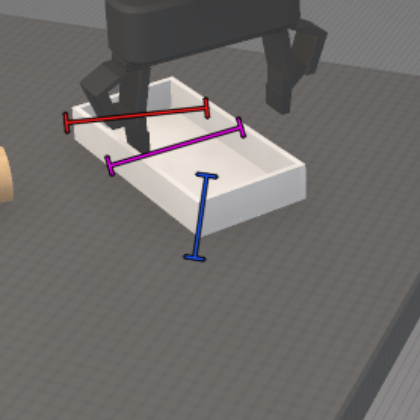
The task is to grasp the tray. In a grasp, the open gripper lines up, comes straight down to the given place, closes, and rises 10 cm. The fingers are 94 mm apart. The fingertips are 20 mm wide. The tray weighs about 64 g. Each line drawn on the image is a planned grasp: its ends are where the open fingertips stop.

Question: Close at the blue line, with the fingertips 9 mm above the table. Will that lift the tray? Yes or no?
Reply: Yes
